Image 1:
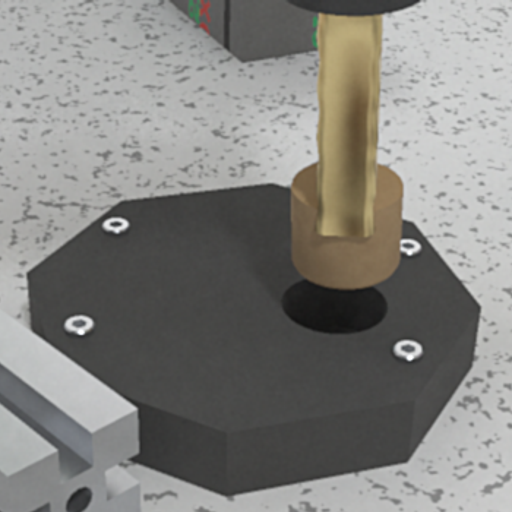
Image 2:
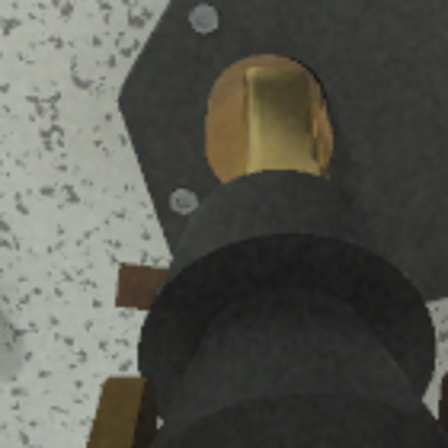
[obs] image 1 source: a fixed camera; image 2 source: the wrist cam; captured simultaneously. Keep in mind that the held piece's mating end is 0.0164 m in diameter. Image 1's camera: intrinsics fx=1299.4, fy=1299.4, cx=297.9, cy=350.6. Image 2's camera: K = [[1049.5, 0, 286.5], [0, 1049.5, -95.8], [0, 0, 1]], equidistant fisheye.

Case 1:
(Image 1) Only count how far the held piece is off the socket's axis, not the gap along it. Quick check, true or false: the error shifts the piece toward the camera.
True
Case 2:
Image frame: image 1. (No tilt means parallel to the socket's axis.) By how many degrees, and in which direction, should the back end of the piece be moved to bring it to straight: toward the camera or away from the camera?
2°, away from the camera
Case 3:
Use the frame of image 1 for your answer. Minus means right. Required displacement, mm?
1 mm
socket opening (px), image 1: (334, 304)
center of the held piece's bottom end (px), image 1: (345, 260)
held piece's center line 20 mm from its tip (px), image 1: (348, 141)
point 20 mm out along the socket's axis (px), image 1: (342, 192)
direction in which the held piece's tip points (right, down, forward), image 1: [0.00, 0.80, 0.60]
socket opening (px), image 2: (271, 106)
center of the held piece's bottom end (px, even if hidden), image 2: (266, 107)
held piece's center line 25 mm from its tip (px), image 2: (272, 183)
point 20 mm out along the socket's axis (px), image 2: (269, 163)
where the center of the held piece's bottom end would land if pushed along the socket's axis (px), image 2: (267, 80)
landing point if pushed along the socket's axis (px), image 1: (341, 319)
